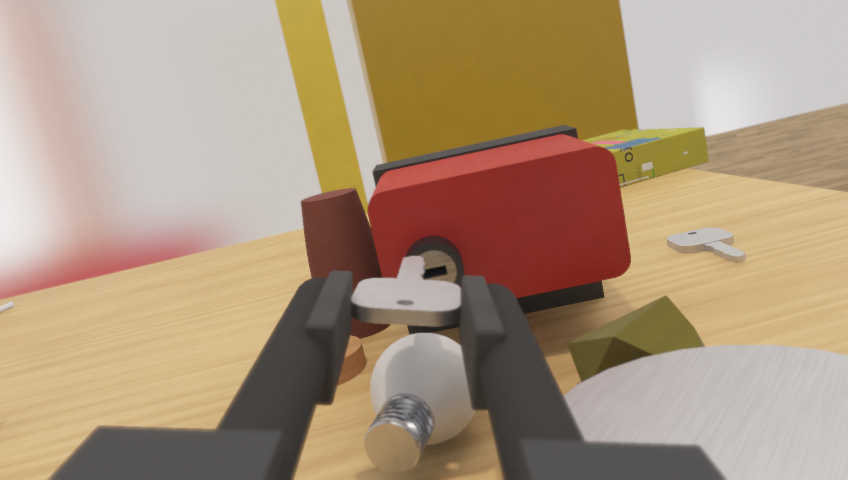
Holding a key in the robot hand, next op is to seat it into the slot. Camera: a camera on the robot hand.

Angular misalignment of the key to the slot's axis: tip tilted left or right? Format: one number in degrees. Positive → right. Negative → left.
2.7

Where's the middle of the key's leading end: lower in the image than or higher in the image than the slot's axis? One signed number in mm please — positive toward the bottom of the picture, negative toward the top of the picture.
-5.1

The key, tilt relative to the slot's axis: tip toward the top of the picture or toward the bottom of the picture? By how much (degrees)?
up, 0.5°

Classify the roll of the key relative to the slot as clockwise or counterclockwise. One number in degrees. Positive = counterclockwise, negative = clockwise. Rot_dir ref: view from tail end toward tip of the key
-14.4

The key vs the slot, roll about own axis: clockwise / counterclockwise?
clockwise
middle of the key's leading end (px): (416, 260)
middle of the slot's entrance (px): (433, 272)
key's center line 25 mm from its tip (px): (411, 284)
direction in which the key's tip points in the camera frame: [0.05, -0.21, 0.98]

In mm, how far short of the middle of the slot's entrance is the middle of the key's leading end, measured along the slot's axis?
Hard to tell when looking along the axis: about 0 to 17 mm. A look from the side would settle it.
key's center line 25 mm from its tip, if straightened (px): (415, 283)
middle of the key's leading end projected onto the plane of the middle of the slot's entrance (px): (416, 255)
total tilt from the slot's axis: 2.8°
